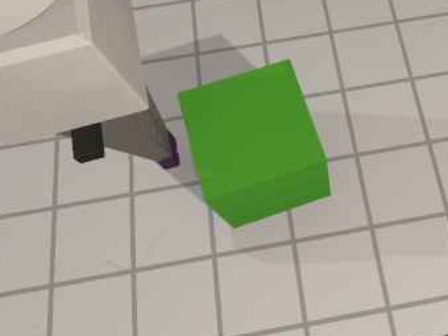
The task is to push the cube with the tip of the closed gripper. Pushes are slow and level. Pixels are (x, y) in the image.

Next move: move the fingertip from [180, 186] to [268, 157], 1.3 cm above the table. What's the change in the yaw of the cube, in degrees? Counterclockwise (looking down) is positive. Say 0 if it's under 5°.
0
